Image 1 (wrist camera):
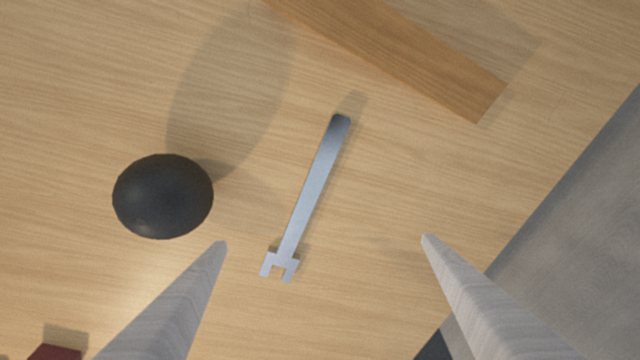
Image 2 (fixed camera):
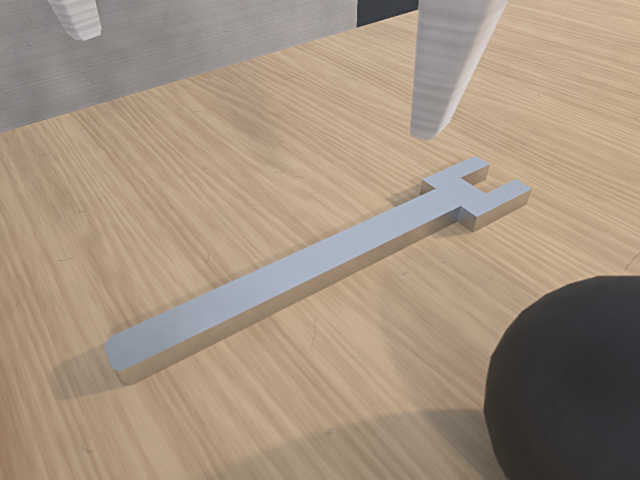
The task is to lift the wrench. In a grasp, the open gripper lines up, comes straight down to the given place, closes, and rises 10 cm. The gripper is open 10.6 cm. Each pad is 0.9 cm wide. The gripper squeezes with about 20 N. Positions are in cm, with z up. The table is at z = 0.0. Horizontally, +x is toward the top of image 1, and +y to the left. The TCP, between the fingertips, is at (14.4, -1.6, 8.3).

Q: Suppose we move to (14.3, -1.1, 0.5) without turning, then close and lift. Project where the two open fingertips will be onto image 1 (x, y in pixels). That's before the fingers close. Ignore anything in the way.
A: (251, 181) and (379, 176)

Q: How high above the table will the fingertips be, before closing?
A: 0.5 cm

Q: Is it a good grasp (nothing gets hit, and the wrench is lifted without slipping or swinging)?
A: No

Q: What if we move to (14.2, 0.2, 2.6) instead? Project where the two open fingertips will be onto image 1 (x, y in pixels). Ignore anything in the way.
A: (227, 194) and (368, 189)

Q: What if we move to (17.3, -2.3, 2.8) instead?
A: (255, 158) and (409, 152)

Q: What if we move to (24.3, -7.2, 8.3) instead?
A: (333, 36) and (625, 24)

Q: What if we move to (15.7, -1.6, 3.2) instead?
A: (247, 180) and (397, 175)

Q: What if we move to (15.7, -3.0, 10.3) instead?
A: (238, 253) and (473, 244)

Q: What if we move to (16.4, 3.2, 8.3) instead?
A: (126, 216) and (334, 208)

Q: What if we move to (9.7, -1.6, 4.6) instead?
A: (253, 258) and (391, 253)

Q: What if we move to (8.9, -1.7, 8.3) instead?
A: (243, 310) and (407, 305)
